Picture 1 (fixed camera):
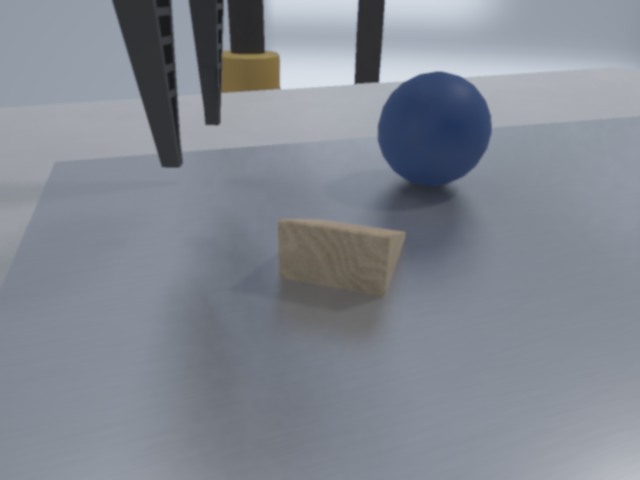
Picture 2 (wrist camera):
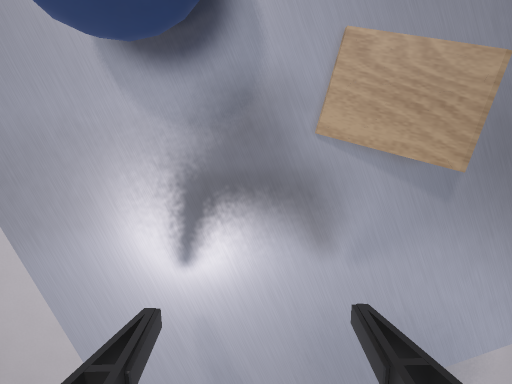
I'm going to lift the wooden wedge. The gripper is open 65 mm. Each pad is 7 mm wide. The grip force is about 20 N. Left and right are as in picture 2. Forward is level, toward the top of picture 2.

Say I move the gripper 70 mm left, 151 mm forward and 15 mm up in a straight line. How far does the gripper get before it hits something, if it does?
About 114 mm
